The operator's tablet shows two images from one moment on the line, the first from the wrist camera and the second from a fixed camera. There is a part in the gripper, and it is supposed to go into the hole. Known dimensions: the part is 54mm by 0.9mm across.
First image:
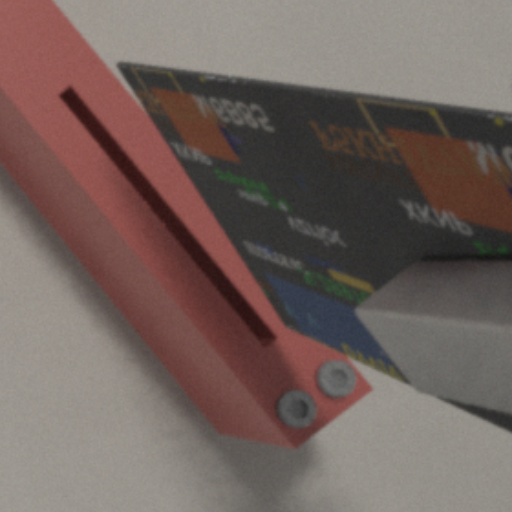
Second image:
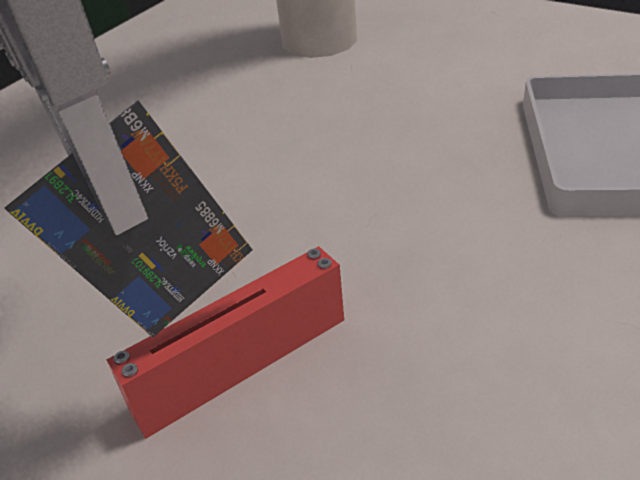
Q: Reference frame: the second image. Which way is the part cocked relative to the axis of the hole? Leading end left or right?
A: Right
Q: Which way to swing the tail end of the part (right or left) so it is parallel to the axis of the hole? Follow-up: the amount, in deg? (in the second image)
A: 19 degrees right
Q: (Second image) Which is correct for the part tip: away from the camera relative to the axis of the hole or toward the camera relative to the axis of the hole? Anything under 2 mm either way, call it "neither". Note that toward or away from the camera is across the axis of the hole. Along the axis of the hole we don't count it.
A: neither
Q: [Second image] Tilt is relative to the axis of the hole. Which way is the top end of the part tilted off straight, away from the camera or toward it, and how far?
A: Toward the camera, 5 degrees
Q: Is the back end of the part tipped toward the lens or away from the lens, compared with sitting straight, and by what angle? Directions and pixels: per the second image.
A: Toward the lens, 5°
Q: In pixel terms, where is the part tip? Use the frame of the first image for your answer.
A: [205, 198]
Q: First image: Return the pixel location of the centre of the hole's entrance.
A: [167, 215]
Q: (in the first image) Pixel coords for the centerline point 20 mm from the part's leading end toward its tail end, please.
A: [275, 221]
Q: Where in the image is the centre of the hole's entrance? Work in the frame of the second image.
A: [209, 319]
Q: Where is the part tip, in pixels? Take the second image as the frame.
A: [203, 292]
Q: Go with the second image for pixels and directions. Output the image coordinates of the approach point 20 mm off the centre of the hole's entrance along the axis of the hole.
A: [200, 287]
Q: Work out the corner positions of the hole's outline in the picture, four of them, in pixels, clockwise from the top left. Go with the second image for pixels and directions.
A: [149, 350], [263, 288], [266, 291], [152, 354]
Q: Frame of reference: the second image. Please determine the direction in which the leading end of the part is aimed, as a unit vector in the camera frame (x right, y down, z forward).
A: [0.36, 0.58, 0.73]
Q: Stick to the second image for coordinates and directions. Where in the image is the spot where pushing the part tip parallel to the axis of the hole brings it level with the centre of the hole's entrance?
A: [211, 321]
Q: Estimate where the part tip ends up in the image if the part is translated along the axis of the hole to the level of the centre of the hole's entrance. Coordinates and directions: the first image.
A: [171, 210]
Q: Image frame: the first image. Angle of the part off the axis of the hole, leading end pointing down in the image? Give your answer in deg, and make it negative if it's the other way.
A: -19
